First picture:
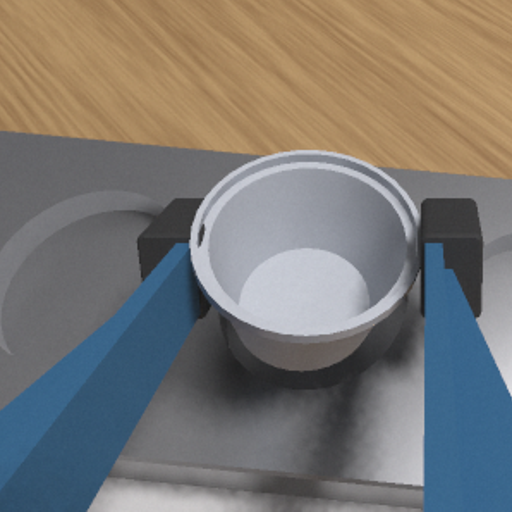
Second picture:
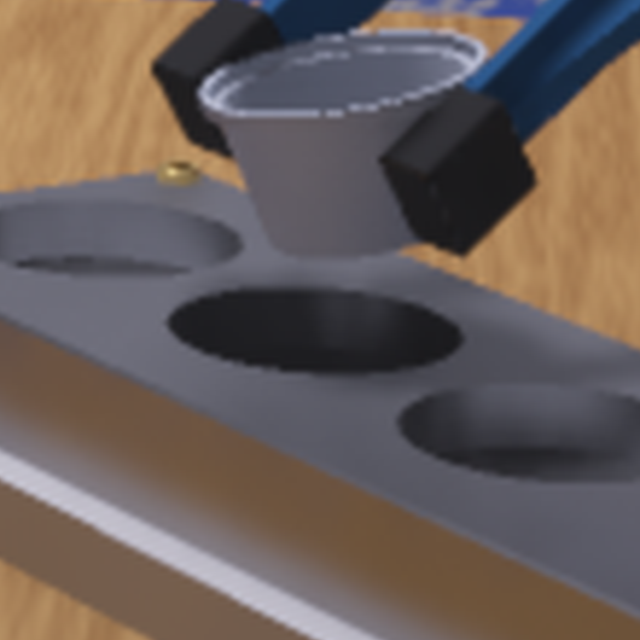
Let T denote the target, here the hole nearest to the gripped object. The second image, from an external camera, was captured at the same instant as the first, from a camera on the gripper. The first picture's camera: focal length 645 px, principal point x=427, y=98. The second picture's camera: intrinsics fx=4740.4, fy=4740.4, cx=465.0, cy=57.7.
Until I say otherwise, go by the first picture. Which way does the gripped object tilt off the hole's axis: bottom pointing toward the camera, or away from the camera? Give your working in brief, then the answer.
Bottom at x=305, y=304
20 mm back along its center line: x=311, y=231
If it were straight, that would be at x=293, y=249
The difference has a component of 14.8 px away from the camera
At about 5.72 px/mm, that's 14.8 / 5.72 = 2.6 mm
Its top leans asin(2.6 / 20) = 7° that way, so its bottom points toward the camera
So: toward
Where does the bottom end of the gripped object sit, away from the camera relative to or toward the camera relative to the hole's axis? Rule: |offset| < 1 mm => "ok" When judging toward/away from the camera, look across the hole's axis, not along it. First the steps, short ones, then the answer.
The first picture: bottom at x=305, y=304, hole at x=314, y=291
The second picture: bottom at x=366, y=226, hole at x=315, y=329
Let g be the gap along the axis, d the offset away from the first picture's camera, and s the offset to the right in the first picture
s ≈ -2.1 mm
In the first picture it looks -1.7 mm out along the axis: 0.42 g + 0.91 d + 0.02 s = -1.7
In the second picture it looks 13.2 mm out along the axis: 0.96 g - 0.25 d + 0.14 s = 13.2
Solving: g = 12.1 mm, d = -7.4 mm
So: toward
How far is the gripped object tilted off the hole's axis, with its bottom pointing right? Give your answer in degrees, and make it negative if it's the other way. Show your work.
Bottom at x=305, y=304
20 mm back along its center line: x=311, y=231
If it were straight, that would be at x=293, y=249
The difference has a component of 21.0 px right
At about 6.63 px/mm, that's 21.0 / 6.63 = 3.2 mm
Its top leans asin(3.2 / 20) = 9° that way, so its bottom points left
So: -9
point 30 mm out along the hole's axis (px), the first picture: x=300, y=212
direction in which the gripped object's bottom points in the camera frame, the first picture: [-0.16, 0.77, 0.62]
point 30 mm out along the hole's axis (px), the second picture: x=329, y=95
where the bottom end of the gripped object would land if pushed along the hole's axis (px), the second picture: x=360, y=319
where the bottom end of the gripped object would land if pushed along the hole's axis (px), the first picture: x=311, y=330
